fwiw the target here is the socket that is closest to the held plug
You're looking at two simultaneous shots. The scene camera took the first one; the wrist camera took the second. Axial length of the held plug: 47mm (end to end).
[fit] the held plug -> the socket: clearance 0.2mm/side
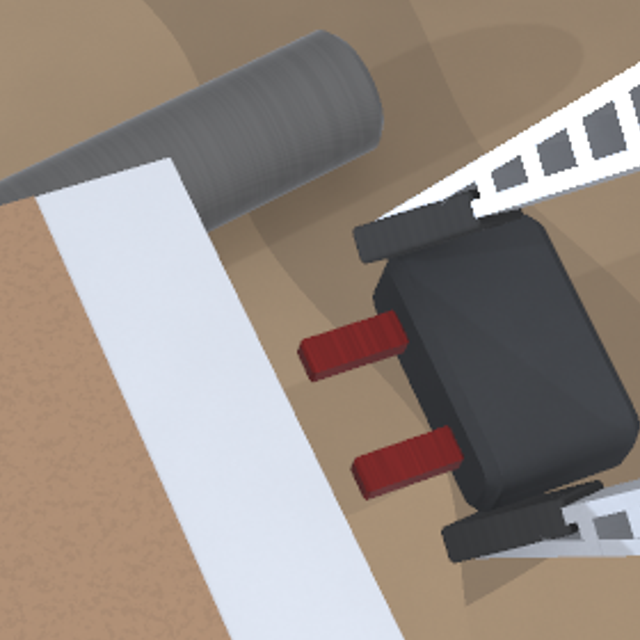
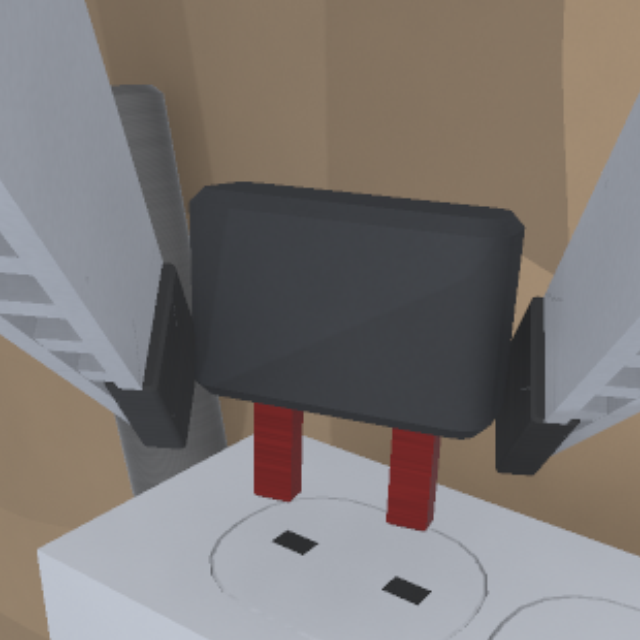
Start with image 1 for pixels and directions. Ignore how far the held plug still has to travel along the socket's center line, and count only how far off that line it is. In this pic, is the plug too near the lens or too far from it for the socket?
Too near
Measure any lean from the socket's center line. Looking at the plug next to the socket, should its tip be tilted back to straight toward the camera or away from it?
Its tip should be tilted back away from the camera.
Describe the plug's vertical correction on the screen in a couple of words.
Move it down
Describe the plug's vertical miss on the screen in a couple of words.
Too far up
